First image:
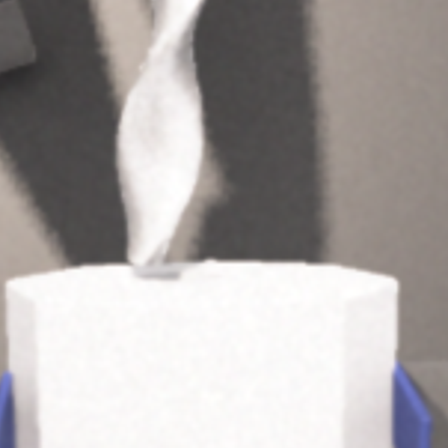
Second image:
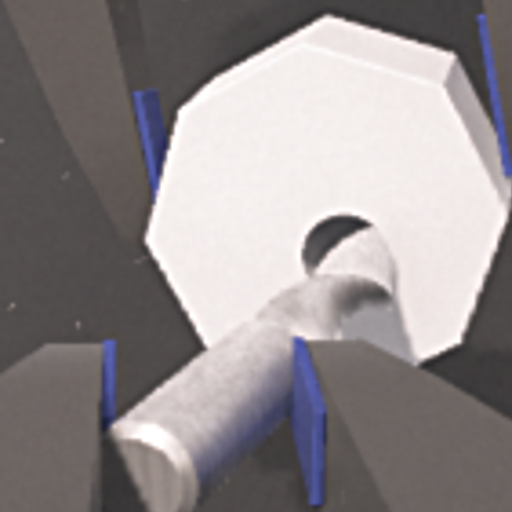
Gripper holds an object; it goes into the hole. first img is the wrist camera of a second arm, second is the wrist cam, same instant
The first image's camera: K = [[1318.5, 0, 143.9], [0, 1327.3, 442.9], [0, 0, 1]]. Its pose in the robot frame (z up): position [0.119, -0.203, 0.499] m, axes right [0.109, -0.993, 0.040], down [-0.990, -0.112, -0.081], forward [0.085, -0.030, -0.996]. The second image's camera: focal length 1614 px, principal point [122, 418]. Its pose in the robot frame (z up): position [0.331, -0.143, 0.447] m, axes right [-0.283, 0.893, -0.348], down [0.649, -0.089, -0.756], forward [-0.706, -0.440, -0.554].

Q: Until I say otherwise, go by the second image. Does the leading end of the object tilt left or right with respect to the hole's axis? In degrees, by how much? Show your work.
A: Leading end at [375, 267]
50 mm back along its center line: [252, 379]
If it were straight, that would be at [320, 405]
The difference has a component of 73.7 px left
At about 9.51 px/mm, that's 73.7 / 9.51 = 7.7 mm
Its back end leans asin(7.7 / 50) = 9° that way, so its leading end points right
Final answer: right, 9°
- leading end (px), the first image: [146, 258]
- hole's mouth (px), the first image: [178, 276]
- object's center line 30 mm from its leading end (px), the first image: [175, 15]
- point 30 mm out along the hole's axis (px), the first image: [176, 31]
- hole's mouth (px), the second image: [344, 256]
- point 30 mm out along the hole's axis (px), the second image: [310, 328]
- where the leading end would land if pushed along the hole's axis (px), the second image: [377, 262]
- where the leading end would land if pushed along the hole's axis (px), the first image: [146, 276]
